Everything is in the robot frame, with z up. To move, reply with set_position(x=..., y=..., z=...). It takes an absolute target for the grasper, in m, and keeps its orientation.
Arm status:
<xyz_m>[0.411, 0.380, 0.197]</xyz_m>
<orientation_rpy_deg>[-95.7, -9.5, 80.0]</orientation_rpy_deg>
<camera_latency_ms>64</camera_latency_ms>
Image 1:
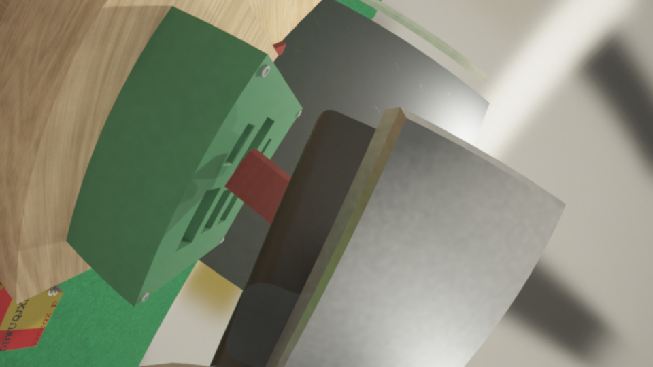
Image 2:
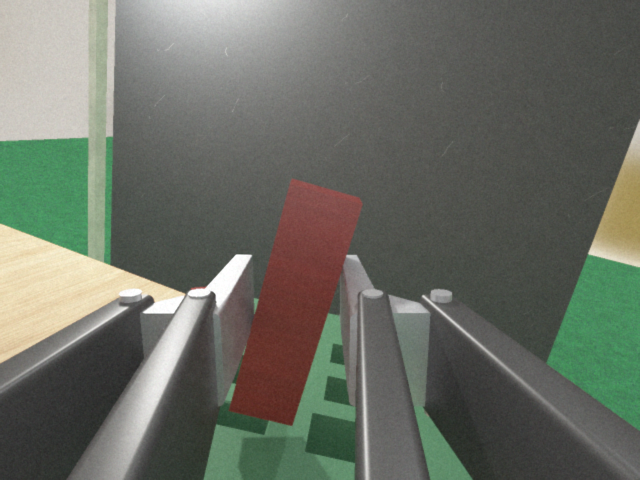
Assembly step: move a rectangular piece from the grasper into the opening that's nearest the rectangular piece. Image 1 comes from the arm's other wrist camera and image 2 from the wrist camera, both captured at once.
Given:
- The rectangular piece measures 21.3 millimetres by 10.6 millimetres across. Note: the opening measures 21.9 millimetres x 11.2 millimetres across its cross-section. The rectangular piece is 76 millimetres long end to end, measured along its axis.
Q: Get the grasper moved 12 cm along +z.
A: set_position(x=0.411, y=0.380, z=0.317)
